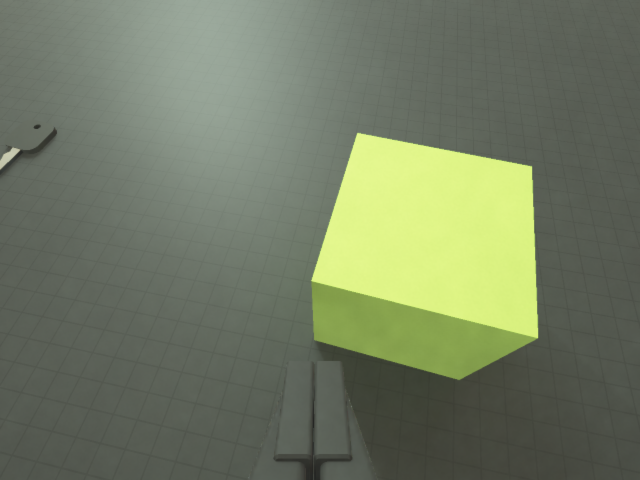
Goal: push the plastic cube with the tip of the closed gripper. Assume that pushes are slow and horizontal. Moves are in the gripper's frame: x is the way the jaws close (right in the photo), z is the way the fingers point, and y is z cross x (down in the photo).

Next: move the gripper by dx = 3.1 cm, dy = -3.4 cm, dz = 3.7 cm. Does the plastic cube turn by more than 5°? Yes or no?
Yes

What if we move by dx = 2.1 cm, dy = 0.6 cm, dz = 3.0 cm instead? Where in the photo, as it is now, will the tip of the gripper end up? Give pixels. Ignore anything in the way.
(375, 335)

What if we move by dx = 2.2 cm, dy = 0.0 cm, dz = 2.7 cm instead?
(379, 324)
